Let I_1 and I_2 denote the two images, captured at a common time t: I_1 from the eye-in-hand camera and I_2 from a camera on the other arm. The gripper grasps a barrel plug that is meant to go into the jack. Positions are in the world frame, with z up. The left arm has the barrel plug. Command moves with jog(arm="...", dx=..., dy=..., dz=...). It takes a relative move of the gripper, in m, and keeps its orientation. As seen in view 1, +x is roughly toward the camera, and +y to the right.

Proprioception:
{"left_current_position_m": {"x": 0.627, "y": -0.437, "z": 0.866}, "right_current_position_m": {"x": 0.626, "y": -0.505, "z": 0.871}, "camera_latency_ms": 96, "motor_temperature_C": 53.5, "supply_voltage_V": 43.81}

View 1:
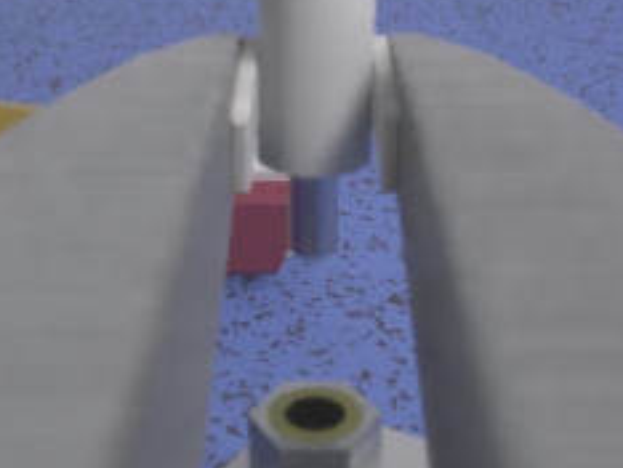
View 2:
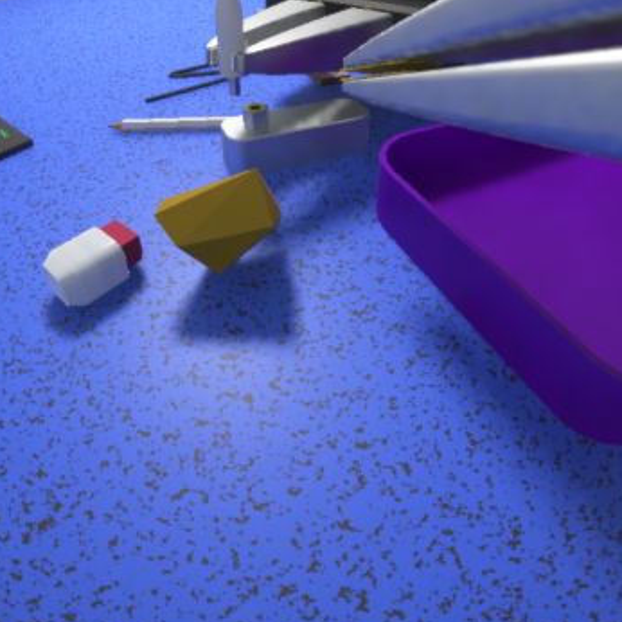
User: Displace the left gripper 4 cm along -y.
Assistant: jog(arm="left", dx=0.000, dy=-0.040, dz=0.000)
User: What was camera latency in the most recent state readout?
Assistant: 96 ms
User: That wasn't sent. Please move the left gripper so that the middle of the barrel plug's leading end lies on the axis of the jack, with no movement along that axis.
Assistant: jog(arm="left", dx=0.013, dy=-0.001, dz=0.000)
